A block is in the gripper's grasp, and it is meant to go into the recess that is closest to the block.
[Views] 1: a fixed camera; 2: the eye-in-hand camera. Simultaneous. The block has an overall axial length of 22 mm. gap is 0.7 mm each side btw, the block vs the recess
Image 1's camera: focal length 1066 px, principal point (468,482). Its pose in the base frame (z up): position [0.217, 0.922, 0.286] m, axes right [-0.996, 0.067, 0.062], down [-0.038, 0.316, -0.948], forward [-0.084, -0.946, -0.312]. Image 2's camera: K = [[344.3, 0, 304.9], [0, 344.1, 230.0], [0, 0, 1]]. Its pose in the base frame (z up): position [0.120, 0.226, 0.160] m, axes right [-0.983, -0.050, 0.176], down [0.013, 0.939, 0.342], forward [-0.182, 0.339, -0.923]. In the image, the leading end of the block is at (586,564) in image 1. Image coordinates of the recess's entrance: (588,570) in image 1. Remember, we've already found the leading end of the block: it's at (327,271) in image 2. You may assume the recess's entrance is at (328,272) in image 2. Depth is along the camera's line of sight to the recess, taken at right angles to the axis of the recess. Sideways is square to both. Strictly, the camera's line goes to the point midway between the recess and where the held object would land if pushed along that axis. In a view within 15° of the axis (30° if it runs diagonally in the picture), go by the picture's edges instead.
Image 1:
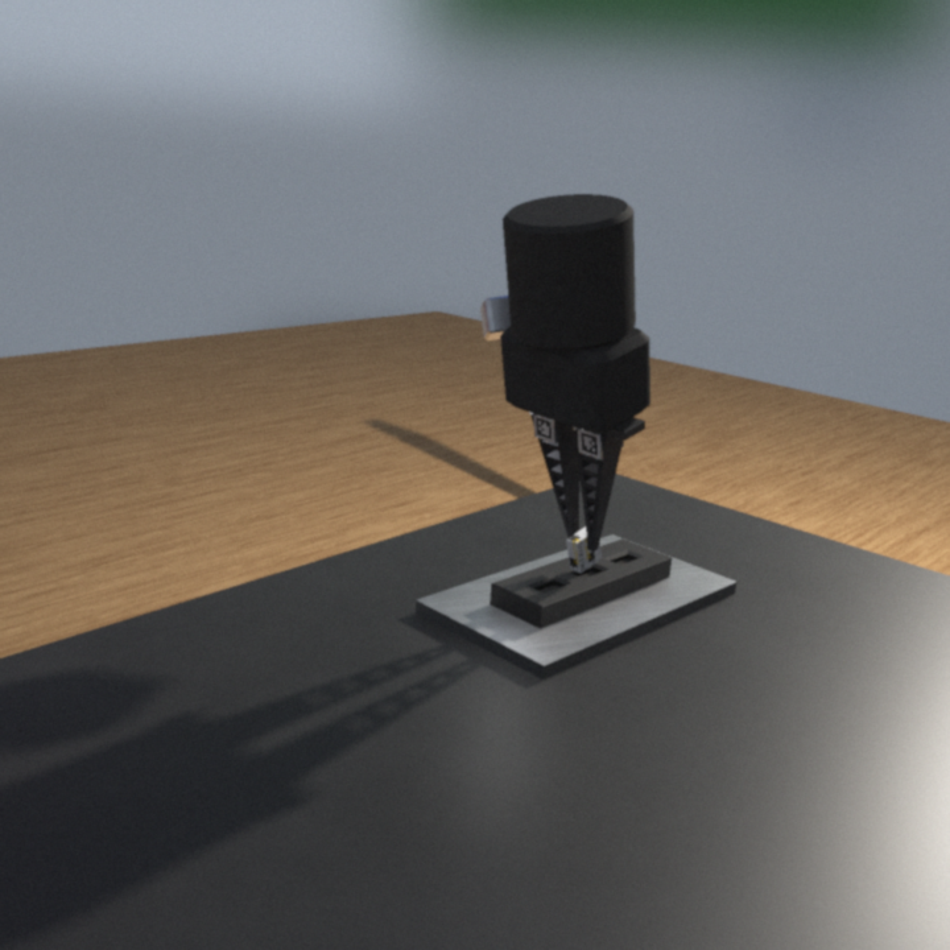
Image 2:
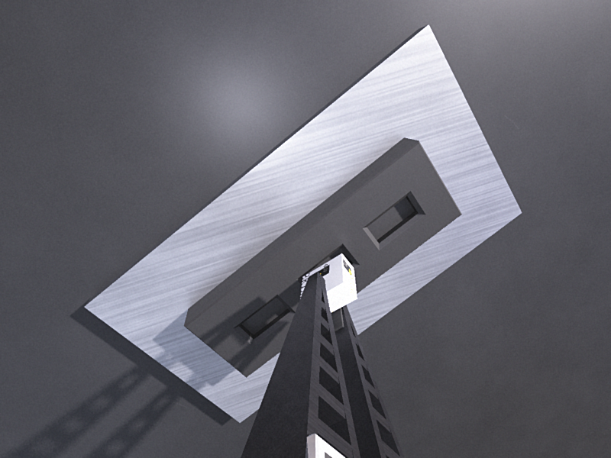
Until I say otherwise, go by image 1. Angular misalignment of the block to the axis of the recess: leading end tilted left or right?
right
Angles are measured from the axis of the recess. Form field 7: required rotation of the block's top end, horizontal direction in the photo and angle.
Right, 12°
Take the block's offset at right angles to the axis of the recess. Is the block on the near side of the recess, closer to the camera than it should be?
No
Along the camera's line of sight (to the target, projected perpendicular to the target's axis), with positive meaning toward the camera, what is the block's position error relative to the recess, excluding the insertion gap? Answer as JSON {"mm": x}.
{"mm": -1.6}
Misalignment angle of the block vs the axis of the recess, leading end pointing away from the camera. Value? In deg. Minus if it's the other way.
10
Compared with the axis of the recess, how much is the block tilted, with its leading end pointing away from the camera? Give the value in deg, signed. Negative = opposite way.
10
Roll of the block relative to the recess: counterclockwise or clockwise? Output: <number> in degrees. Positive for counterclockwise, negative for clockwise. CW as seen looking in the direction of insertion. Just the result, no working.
0
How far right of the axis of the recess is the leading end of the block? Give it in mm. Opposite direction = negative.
-1.7
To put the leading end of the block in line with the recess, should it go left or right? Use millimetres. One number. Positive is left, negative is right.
-1.7
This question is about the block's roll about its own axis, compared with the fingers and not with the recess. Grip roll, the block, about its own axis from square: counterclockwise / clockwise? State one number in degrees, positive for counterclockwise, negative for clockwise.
1
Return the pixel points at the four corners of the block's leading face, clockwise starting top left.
(571,569), (591,555), (601,558), (581,573)
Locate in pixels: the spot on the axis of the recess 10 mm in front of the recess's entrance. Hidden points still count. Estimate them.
(589,555)
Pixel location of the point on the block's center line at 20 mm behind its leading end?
(582,537)
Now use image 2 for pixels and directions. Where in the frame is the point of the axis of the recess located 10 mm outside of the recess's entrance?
(334,282)
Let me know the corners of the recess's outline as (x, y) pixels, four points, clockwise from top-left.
(302,279), (341,249), (354,265), (316,294)
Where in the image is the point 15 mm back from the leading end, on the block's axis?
(327,292)
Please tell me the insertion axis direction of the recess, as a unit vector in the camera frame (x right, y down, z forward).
[-0.18, -0.34, 0.92]
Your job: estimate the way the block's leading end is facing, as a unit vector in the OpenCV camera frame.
[0.06, -0.44, 0.89]
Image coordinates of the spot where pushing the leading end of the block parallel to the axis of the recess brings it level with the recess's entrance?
(326,268)
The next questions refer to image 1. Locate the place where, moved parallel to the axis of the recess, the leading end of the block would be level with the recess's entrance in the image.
(585,569)
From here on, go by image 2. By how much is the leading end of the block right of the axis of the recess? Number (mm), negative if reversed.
-0.2
